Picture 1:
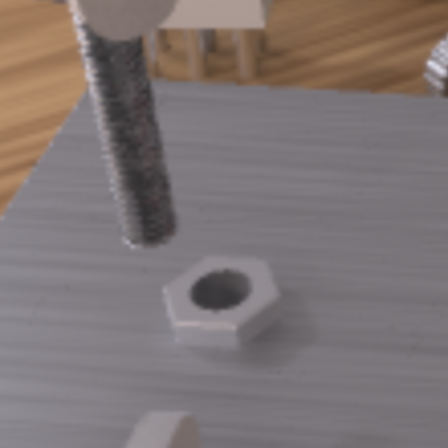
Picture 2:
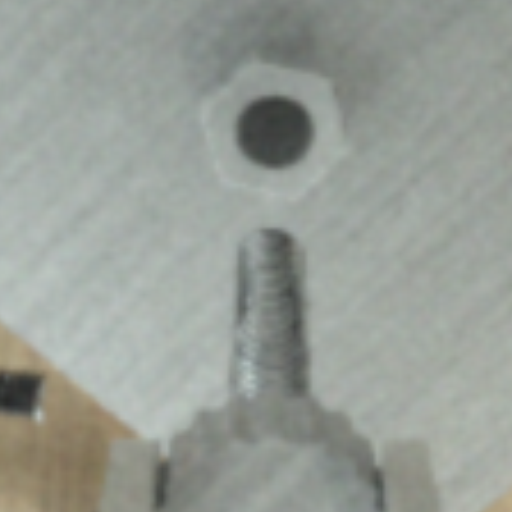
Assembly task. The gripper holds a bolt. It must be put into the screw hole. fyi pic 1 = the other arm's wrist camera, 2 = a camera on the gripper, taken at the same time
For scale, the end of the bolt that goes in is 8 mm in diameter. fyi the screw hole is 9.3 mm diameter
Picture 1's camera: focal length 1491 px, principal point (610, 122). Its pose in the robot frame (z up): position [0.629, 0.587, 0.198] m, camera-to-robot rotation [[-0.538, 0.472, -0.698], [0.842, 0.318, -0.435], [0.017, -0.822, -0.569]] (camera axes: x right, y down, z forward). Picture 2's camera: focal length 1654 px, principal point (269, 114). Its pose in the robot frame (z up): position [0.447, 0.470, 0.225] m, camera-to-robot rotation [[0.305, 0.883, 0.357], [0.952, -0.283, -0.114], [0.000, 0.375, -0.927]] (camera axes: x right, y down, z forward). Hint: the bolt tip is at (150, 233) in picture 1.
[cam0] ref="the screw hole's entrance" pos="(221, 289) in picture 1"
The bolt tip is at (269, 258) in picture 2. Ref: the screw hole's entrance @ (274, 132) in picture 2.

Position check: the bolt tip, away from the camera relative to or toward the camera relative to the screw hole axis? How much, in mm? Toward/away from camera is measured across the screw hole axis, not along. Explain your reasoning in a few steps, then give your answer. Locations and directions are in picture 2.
Picture 2: tip at (269, 258), screw hole at (274, 132)
Picture 1: tip at (150, 233), screw hole at (221, 289)
Let g be the gap along the axis, d the offset away from picture 2's camera, and s the offset to the right in picture 2
s ≈ -0.6 mm
In picture 2 it looks 13.7 mm out along the axis: 0.39 g + 0.92 d = 13.7
In picture 1 it looks 9.7 mm out along the axis: 0.77 g - 0.24 d - 0.6 s = 9.7
Solving: g = 14.8 mm, d = 8.6 mm
Answer: away, 8.6 mm
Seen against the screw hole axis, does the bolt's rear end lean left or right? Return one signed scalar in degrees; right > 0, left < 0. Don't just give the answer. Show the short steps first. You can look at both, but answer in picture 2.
Tip at (269, 258)
30 mm back along its center line: (269, 407)
If it were straight, that would be at (269, 407)
The difference has a component of 0.0 px left
At about 10.9 px/mm, that's 0.0 / 10.9 = 0.0 mm
Its rear end leans asin(0.0 / 30) = 0° that way
Answer: 0
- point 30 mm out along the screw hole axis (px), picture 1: (192, 125)
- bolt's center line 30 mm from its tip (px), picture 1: (113, 52)
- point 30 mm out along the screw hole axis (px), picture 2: (275, 250)
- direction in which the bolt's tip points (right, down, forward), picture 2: [0.00, -0.37, 0.93]
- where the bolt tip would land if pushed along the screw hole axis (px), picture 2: (269, 200)
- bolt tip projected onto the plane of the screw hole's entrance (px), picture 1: (166, 312)
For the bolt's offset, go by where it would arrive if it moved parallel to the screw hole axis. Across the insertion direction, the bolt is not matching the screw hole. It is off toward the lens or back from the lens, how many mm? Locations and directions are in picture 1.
Toward the lens, 2.4 mm.
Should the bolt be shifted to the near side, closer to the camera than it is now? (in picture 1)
No
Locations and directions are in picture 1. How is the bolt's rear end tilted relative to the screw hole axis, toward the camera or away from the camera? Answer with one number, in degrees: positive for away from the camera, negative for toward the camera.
0
